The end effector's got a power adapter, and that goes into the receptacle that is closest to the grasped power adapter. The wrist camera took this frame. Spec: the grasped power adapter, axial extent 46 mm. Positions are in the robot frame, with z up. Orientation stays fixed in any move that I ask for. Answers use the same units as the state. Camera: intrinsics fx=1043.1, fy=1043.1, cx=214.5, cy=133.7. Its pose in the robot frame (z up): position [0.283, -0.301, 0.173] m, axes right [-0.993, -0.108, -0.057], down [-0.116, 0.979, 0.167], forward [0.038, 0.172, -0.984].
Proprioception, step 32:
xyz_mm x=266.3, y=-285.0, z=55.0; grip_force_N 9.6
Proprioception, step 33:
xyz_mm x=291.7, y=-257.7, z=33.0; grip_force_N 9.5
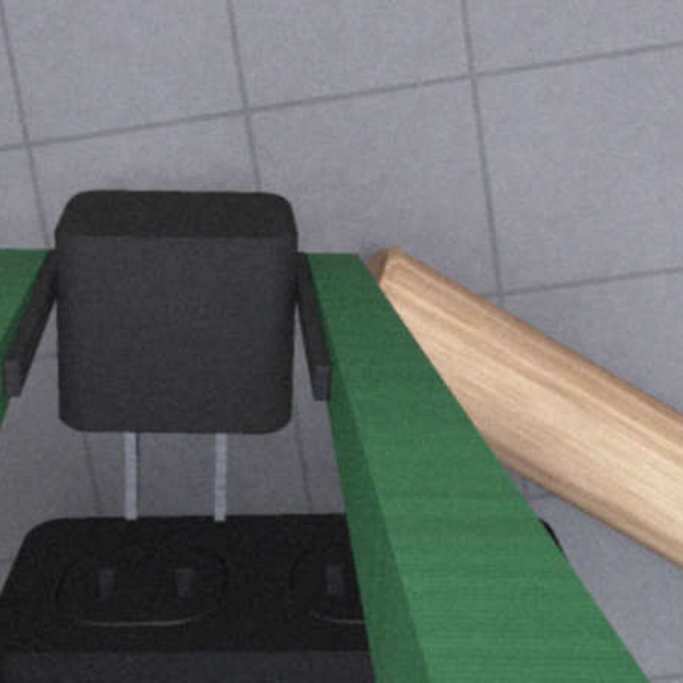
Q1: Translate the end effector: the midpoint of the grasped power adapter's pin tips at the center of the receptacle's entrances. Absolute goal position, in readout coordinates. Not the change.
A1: x=296.0, y=-238.6, z=23.0
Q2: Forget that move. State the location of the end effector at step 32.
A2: x=266.3, y=-285.0, z=55.0
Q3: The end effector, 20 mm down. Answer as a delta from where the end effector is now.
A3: x=0.0, y=0.0, z=-20.0
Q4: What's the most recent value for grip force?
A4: 9.5 N
